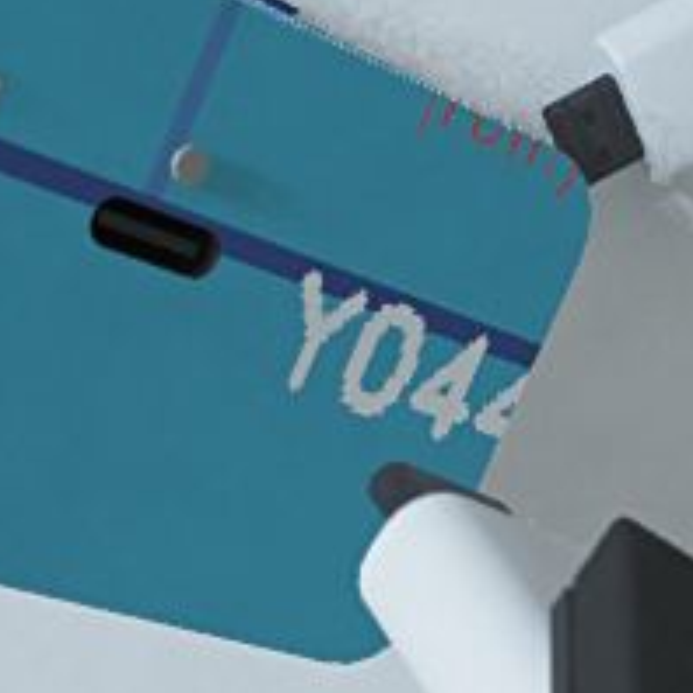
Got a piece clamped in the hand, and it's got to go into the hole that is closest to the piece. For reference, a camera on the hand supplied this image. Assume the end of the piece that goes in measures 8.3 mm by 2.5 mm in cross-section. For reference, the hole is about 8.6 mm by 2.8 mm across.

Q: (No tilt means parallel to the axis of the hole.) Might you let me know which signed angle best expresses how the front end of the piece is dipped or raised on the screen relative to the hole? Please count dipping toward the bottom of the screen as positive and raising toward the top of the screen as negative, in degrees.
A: -13°

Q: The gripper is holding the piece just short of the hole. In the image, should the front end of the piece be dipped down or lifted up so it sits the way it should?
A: down

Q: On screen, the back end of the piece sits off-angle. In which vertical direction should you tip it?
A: Up

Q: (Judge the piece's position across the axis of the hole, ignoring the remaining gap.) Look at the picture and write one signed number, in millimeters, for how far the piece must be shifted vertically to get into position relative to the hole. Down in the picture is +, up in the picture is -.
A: -3.6 mm

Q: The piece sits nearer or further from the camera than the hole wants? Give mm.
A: Further, 1.5 mm.

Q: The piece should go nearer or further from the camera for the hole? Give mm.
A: Nearer, 1.5 mm.

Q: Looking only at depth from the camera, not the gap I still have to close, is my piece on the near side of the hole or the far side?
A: It's on the far side.

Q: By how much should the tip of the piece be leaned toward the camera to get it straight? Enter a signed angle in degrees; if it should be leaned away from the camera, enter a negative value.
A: 8°

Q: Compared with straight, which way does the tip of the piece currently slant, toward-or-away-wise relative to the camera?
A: Away from the camera
